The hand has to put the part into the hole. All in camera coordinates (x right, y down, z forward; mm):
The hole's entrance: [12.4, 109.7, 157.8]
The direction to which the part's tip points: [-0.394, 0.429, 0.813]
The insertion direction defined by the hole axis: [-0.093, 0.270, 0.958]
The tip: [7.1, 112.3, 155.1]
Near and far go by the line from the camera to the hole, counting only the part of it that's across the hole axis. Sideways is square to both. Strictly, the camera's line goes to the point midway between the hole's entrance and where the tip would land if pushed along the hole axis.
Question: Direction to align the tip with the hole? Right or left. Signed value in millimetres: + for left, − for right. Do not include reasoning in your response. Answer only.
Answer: -6.2

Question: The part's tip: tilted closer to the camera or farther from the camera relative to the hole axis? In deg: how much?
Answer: farther, 3.7 degrees

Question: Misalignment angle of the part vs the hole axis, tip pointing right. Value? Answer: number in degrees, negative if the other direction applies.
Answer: -21.0

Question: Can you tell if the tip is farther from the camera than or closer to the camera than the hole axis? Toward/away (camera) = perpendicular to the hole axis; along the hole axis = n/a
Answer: farther
